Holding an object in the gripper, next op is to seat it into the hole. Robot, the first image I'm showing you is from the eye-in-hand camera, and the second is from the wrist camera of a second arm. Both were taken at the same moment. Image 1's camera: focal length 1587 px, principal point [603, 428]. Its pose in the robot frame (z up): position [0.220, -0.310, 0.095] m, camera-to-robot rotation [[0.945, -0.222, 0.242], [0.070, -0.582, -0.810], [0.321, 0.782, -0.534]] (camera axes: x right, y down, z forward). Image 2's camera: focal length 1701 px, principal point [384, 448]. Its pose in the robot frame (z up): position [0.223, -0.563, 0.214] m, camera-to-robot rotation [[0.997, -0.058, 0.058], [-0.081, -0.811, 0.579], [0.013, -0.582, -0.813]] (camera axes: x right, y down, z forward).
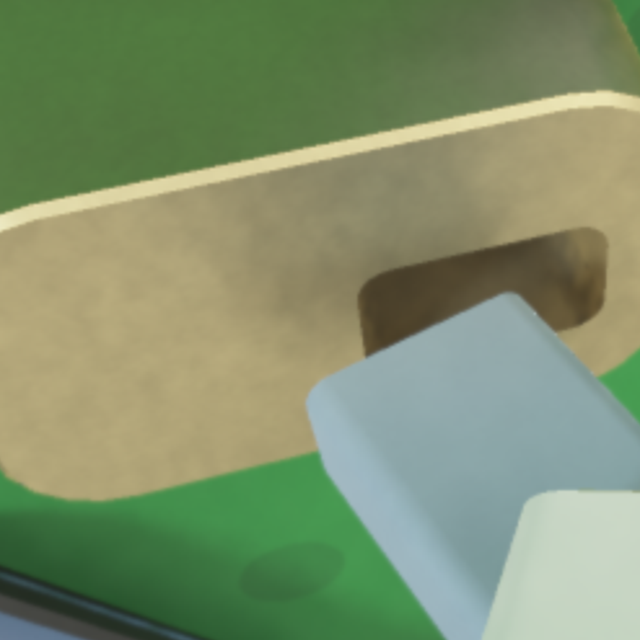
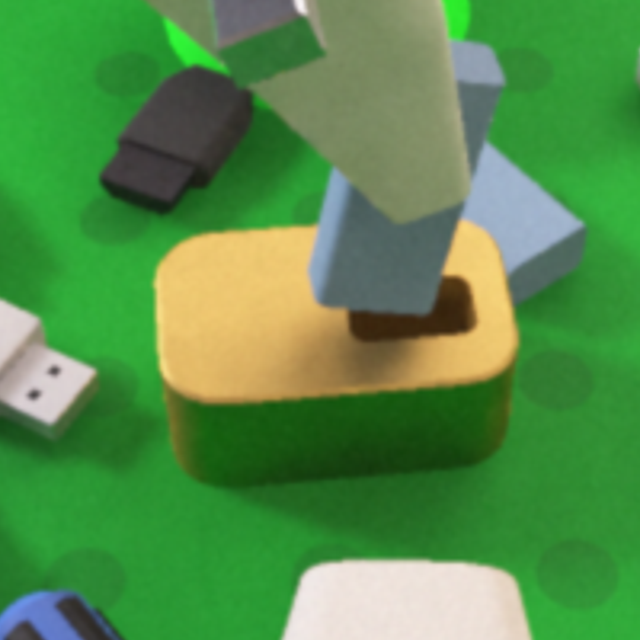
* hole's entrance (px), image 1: [485, 300]
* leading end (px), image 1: [424, 385]
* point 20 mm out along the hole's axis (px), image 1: [569, 518]
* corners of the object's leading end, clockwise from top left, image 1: [300, 388], [521, 283], [536, 383], [330, 485]
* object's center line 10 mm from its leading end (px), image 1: [493, 469]
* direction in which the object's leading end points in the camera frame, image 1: [-0.54, -0.59, 0.60]
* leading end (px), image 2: [369, 289]
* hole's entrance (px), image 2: [410, 308]
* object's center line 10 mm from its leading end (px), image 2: [385, 233]
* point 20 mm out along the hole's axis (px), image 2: [414, 214]
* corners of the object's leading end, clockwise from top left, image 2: [305, 262], [420, 271], [433, 315], [315, 307]
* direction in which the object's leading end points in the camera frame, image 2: [-0.23, 0.72, 0.66]
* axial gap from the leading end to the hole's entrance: 5.8 mm
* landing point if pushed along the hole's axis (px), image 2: [369, 315]
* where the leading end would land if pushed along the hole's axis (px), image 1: [404, 325]
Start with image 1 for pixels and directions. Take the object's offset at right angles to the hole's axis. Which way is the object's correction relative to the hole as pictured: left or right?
Right
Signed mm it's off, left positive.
6.3 mm
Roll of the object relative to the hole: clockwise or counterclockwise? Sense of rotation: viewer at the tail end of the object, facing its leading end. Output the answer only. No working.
counterclockwise
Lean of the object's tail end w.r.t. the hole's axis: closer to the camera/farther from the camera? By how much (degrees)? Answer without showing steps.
closer, 8°
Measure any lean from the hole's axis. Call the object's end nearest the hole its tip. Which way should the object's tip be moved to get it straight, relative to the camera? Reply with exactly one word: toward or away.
toward
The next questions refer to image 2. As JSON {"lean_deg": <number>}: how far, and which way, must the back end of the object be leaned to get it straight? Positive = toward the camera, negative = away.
{"lean_deg": 12}
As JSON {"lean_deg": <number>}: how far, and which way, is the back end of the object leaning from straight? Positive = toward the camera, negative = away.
{"lean_deg": -12}
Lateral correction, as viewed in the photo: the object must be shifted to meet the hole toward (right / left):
Right
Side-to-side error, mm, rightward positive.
-6.1 mm
